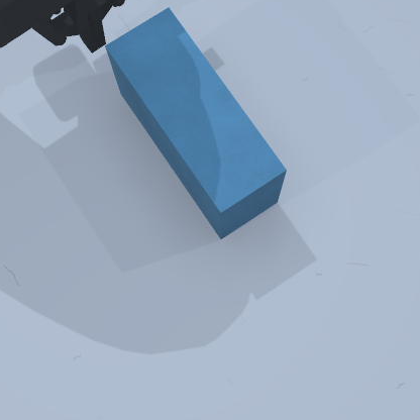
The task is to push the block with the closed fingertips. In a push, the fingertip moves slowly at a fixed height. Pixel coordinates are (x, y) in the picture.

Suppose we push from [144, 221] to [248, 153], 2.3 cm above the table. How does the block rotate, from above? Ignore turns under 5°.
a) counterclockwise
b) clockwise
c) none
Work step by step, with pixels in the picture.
In the picture, it goes mostly right.
The center of mass is at [196, 128]. Projected to the push's height, it's at [196, 134].
The push's line passes below the center of mass.
Pushing right, below the center of mass, turns it counterclockwise.
Answer: a
